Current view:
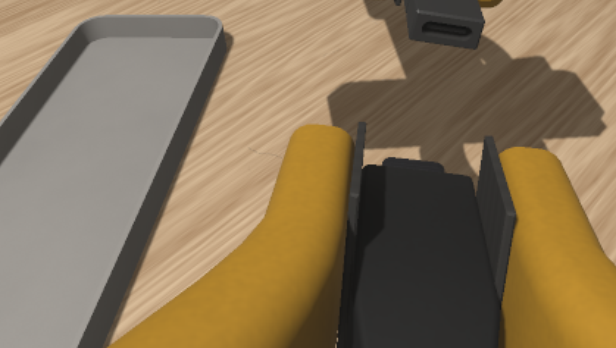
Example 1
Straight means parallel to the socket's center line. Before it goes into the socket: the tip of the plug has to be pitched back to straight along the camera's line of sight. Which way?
Toward the lens

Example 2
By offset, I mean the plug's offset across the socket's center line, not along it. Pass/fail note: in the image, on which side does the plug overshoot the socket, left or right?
Left

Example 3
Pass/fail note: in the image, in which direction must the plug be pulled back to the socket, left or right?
Right

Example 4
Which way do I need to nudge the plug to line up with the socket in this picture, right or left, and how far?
Right, 8.3 mm

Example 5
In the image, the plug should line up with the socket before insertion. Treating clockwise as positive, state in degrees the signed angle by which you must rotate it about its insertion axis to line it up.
+5.6°

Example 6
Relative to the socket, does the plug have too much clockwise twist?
No.

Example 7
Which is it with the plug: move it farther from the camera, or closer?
Move it closer to the camera, 3.2 mm.
